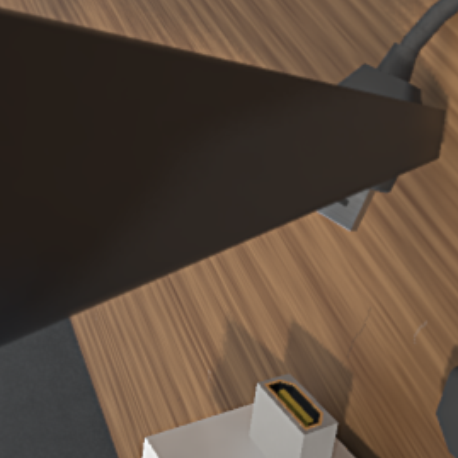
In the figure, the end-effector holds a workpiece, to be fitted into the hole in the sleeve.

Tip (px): (326, 215)
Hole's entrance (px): (296, 402)
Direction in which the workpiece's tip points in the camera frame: [-0.43, 0.90, 0.03]
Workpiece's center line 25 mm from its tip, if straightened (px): (348, 90)
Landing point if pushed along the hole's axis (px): (293, 405)
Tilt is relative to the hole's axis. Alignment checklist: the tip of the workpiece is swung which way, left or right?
left
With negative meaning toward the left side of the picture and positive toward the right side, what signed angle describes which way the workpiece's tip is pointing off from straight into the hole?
-16°
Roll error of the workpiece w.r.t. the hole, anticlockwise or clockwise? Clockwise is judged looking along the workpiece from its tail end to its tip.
Anticlockwise
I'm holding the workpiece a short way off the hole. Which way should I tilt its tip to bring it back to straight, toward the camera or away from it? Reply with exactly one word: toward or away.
away
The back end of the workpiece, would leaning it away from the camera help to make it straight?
No
